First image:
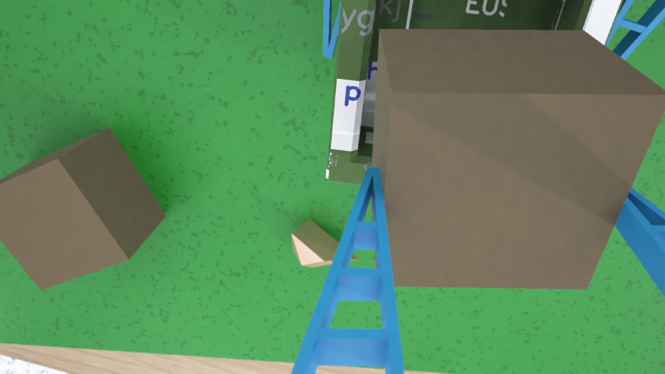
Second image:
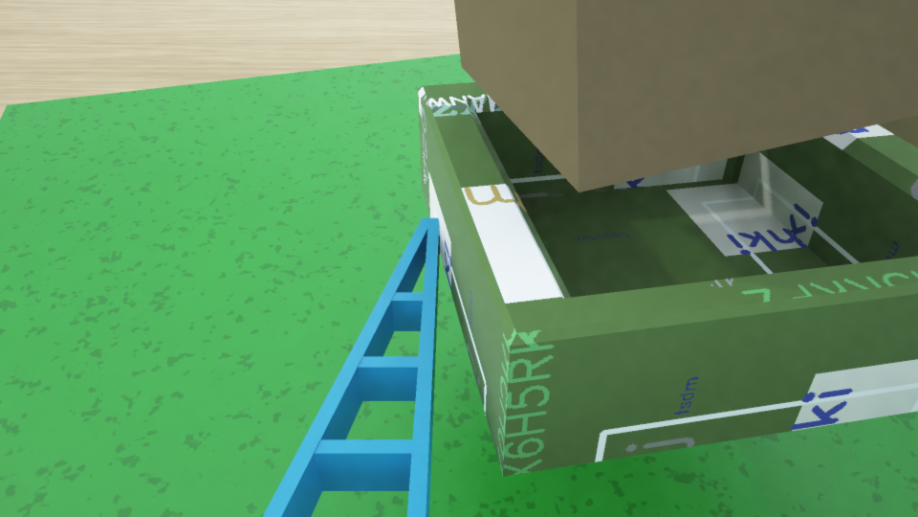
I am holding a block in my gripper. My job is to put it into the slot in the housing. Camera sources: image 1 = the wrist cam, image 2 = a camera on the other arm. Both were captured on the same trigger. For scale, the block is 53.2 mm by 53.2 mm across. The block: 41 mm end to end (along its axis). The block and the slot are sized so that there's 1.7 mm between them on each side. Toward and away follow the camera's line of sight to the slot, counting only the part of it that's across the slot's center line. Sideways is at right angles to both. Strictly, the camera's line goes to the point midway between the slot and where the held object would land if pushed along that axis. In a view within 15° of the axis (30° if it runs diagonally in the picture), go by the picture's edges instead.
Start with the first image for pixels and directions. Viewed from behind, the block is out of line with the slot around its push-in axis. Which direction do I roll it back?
Clockwise
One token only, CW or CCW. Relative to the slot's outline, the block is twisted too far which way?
CCW
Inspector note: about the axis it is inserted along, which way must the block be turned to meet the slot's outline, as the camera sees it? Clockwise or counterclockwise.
clockwise
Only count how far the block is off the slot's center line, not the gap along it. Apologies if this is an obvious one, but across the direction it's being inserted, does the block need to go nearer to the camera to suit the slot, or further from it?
nearer
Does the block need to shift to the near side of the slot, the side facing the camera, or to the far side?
near
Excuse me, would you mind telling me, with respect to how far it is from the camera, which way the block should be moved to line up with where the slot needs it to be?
Nearer the camera
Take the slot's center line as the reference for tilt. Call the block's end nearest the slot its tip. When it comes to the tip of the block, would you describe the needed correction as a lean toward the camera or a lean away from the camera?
Away
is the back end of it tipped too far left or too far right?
right
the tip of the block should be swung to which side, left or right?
right
